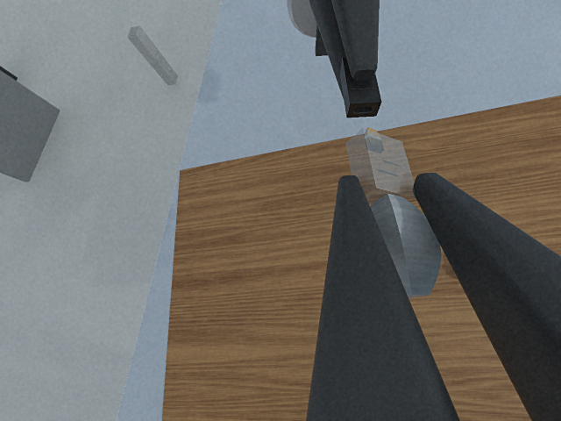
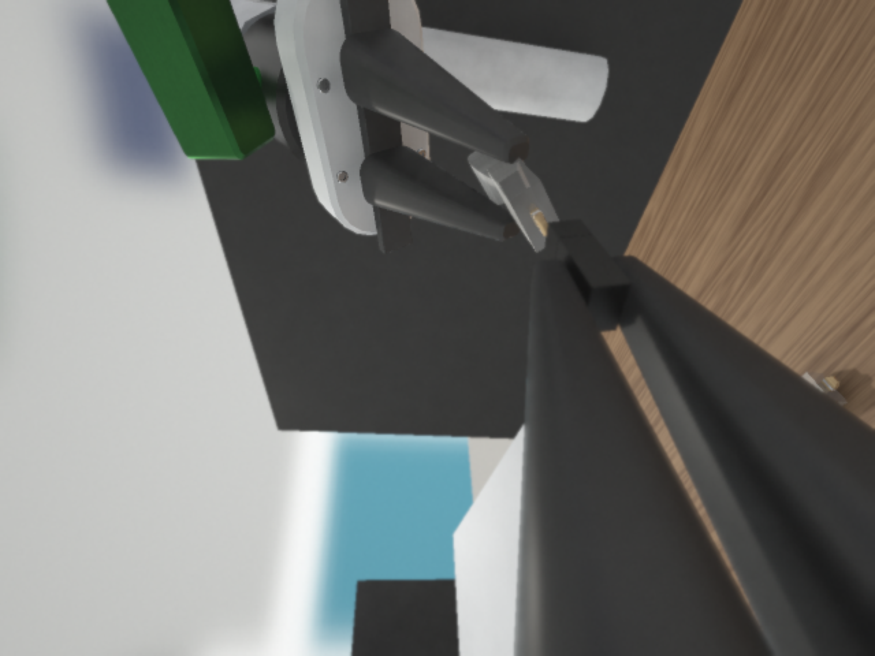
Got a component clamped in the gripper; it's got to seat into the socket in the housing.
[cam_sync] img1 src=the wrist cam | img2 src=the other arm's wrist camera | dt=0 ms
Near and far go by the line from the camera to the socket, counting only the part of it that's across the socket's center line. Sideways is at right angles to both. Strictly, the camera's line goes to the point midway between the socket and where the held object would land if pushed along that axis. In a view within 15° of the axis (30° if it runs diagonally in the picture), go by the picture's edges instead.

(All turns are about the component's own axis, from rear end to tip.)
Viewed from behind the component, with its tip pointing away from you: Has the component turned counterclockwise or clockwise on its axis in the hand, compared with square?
clockwise
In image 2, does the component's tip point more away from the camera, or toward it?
toward
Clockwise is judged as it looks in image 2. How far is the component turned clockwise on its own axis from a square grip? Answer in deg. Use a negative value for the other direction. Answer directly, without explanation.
-29
